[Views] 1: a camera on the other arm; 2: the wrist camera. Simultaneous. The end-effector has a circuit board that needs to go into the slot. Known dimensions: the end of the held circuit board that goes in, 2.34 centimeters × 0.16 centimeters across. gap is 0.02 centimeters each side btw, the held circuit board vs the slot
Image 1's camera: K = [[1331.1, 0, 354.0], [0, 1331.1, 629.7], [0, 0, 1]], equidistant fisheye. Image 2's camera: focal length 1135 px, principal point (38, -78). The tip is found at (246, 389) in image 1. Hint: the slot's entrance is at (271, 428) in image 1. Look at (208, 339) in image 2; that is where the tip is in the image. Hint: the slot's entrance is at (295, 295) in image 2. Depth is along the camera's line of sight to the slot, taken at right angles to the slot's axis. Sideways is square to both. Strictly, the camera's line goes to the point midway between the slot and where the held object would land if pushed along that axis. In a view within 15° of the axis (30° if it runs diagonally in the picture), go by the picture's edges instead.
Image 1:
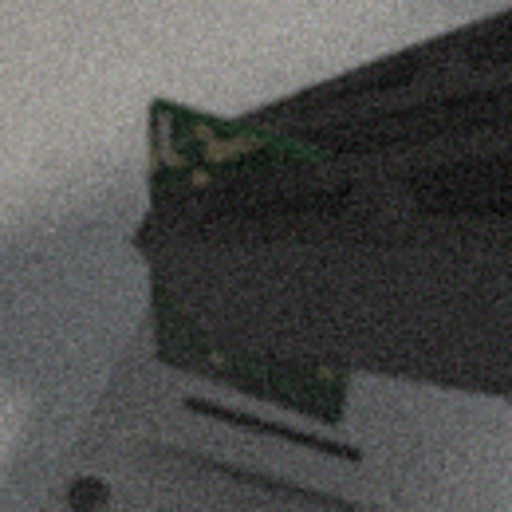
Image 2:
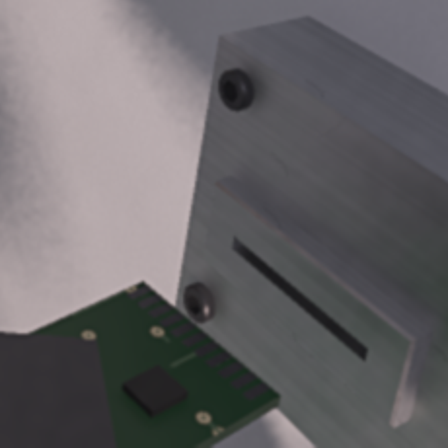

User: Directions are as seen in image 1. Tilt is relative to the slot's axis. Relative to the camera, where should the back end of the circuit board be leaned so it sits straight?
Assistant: Away from the camera
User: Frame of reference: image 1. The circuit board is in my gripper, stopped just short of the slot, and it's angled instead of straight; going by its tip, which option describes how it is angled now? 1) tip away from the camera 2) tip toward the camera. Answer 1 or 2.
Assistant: 1
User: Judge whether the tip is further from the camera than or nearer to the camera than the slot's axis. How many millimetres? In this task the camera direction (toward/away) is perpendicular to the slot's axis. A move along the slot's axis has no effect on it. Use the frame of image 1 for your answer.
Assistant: nearer, 2 mm
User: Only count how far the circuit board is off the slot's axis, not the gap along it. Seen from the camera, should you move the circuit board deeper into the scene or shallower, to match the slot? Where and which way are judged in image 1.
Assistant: Deeper
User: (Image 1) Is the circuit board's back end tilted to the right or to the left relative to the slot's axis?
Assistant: right
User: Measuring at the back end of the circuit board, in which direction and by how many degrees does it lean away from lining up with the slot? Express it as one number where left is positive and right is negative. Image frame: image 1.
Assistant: -5°
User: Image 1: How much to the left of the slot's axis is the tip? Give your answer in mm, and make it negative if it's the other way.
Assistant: 3
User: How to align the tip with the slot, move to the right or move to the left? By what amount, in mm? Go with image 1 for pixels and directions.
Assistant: right, 3 mm
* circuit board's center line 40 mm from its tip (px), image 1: (268, 157)
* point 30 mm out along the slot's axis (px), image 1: (263, 278)
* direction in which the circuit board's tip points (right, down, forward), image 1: [-0.12, 0.37, 0.92]
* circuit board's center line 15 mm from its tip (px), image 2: (117, 386)
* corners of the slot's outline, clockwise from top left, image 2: (234, 236), (368, 348), (365, 362), (231, 248)
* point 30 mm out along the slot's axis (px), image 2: (102, 371)
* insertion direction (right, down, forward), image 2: [0.84, -0.11, 0.53]
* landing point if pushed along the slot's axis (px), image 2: (283, 309)
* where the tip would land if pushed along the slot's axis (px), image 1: (251, 445)
